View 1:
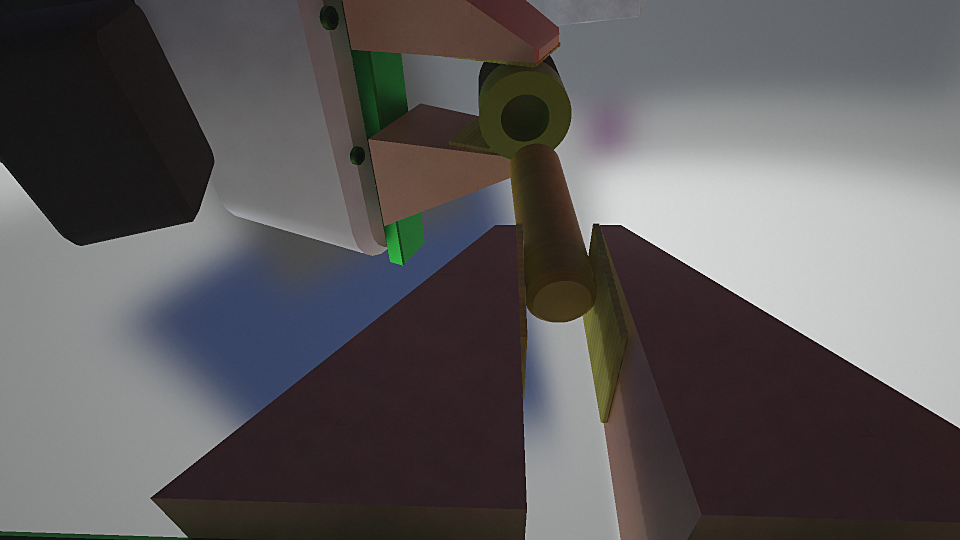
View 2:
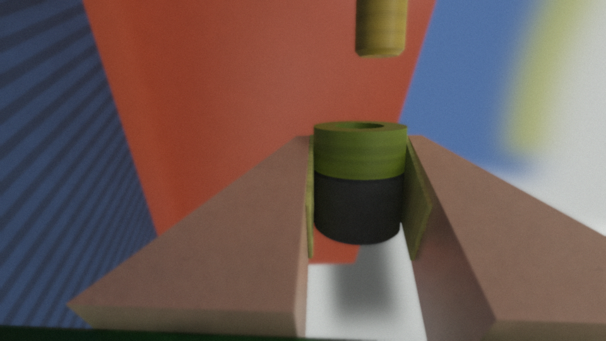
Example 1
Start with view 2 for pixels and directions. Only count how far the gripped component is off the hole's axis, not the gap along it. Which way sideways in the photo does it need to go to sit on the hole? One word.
left
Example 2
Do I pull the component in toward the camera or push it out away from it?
Pull it in toward the camera, 1.3 mm.
